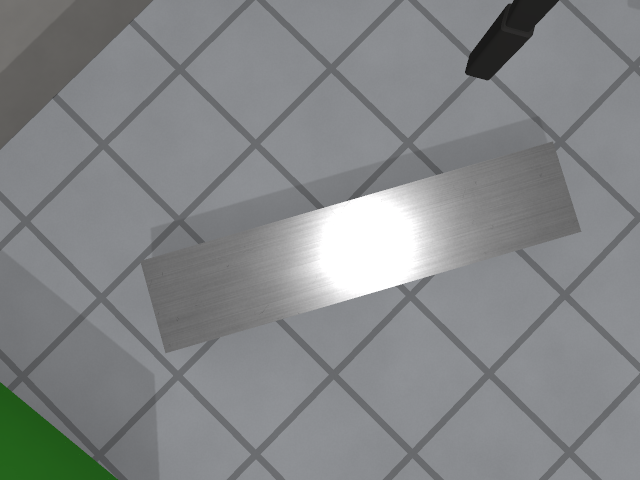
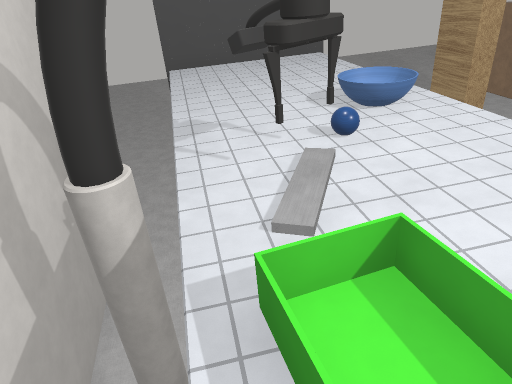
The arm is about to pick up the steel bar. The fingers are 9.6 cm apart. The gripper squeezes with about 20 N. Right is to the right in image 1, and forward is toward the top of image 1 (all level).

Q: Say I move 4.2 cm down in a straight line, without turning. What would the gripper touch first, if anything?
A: Nothing
